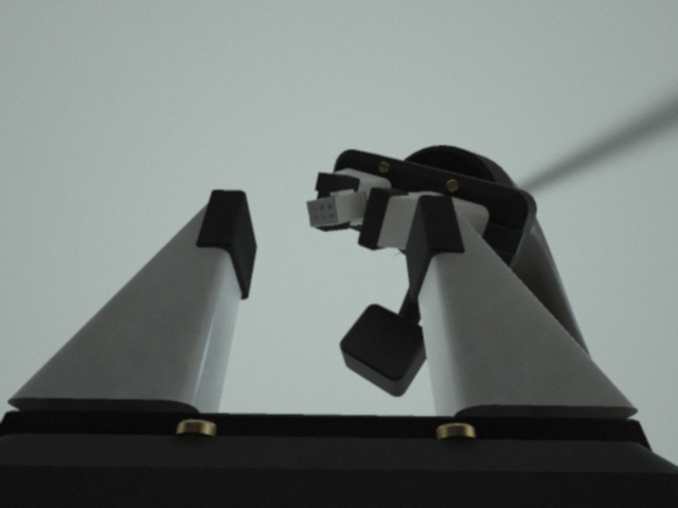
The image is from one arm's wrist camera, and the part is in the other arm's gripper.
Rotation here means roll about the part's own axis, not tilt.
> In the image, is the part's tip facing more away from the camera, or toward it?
Toward
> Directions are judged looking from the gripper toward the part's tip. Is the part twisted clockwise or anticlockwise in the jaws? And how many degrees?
Clockwise, 23°
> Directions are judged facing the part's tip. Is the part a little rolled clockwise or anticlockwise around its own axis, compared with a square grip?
Anticlockwise
